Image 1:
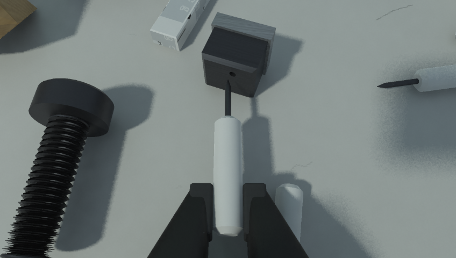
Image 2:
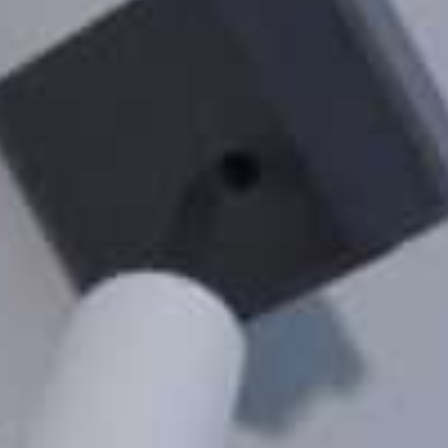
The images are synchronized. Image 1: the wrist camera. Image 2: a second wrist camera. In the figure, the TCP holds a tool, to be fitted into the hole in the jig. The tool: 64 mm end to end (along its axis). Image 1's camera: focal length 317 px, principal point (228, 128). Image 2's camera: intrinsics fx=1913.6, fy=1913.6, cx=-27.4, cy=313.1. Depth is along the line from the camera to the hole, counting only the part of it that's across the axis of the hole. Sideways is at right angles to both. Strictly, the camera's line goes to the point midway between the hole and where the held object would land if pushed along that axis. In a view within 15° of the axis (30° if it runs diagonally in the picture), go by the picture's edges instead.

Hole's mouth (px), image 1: (232, 74)
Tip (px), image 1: (227, 79)
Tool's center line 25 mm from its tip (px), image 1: (227, 131)
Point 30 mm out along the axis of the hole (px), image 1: (207, 133)
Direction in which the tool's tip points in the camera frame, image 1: [0.00, -0.89, 0.46]
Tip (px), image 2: (209, 172)
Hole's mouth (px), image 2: (238, 172)
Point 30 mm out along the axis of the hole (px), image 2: (59, 284)
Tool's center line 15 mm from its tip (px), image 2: (174, 287)
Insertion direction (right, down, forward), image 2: [0.46, -0.28, 0.84]
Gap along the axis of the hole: 3 mm
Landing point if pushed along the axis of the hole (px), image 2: (224, 163)
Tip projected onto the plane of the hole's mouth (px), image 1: (230, 74)

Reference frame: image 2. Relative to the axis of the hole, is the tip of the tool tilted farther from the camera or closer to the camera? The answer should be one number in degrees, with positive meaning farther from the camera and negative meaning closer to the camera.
1

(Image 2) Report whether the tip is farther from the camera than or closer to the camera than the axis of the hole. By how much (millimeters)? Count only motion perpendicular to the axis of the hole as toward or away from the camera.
1 mm farther

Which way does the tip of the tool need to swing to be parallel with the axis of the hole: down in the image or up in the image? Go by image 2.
Down

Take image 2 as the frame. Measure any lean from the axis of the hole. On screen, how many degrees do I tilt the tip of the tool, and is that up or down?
20°, down

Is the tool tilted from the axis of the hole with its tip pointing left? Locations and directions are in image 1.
Yes
